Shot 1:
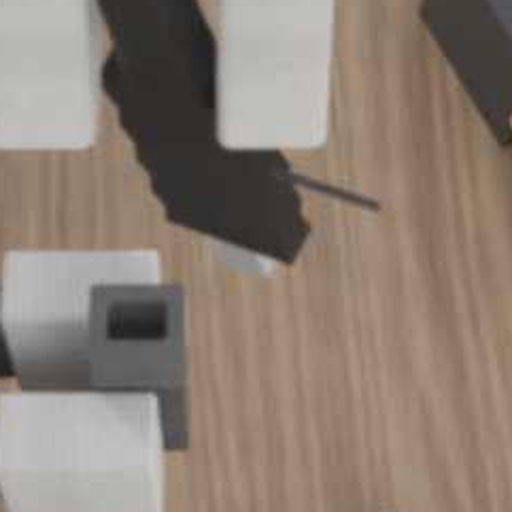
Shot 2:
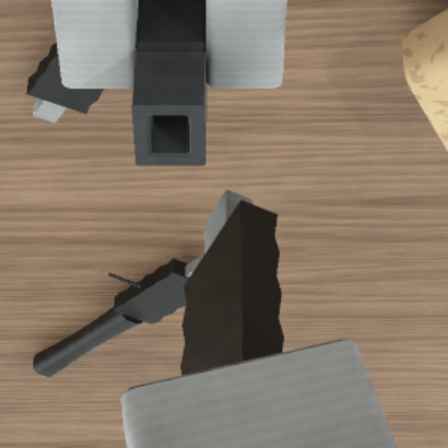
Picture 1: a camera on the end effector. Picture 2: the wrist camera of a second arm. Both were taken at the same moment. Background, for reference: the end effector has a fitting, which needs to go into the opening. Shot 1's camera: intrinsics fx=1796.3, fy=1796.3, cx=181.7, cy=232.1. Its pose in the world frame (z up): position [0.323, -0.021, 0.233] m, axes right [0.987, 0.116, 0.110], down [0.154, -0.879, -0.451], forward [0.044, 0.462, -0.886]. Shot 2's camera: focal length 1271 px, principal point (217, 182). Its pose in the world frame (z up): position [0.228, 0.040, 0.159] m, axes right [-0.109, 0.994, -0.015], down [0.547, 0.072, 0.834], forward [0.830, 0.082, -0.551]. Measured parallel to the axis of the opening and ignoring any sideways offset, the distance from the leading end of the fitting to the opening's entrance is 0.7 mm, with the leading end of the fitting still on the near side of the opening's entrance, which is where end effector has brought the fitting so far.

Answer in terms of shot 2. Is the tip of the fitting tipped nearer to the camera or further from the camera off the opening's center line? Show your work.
Tip at (229, 210)
20 mm back along its center line: (229, 351)
If it were straight, that would be at (230, 378)
The difference has a component of 23.4 px nearer to the camera
At about 6.07 px/mm, that's 23.4 / 6.07 = 3.9 mm
Its tail end leans asin(3.9 / 20) = 11° that way, so its tip points further from the camera
Final answer: Further

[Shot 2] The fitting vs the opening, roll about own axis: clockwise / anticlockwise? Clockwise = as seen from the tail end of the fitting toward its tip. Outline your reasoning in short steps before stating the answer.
Across its tip, its midline runs from (215, 204) to (243, 215)
Matched to the opening, that would run from (214, 210) to (244, 210)
So it's rolled about 27° clockwise
Final answer: Clockwise

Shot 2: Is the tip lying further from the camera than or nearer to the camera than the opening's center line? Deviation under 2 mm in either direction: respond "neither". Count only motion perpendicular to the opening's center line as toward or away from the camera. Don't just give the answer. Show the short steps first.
Shot 2: tip at (229, 210), opening at (169, 136)
Shot 1: tip at (251, 256), opening at (136, 319)
Let g be the gap along the axis, d the offset away from shot 2's camera, and s the offset to the right in shot 2
s ≈ 6.0 mm
In shot 2 it looks 7.3 mm out along the axis: 0.73 g + 0.68 d - 0.02 s = 7.3
In shot 1 it looks 10.8 mm across the axis (right is positive): 0.99 d + 0.13 s = 10.8
Solving: g = 0.7 mm, d = 10.1 mm
Final answer: Further

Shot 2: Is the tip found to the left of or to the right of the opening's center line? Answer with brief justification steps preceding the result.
Tip at (229, 210), opening at (169, 136)
Gap along the axis ≈ 0.7 mm
Pushed straight in, it lands at (229, 205)
Its miss has a component of 60.5 px to the right
Scale that way ≈ 10.1 px/mm
Offset = 60.5 / 10.1 = 6.0 mm
Final answer: Right
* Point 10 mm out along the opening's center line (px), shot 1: (131, 268)
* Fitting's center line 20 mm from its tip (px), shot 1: (206, 146)
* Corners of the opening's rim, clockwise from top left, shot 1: (106, 300), (167, 299), (166, 338), (105, 338)
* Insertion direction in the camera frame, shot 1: [0.02, 0.47, 0.88]
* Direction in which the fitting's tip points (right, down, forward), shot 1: [0.21, 0.45, 0.87]
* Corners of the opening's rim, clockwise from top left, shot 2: (148, 117), (188, 117), (189, 155), (151, 155)
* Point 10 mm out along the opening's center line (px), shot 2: (166, 217)
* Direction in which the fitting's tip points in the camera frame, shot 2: [0.01, -0.61, 0.79]
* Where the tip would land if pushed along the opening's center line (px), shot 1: (251, 260)

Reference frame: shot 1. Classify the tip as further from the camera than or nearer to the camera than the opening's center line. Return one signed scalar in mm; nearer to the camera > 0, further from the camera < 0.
-5.4

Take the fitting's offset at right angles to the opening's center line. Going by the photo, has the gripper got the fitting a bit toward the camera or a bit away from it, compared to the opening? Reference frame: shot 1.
A bit away from the camera, 5.4 mm.
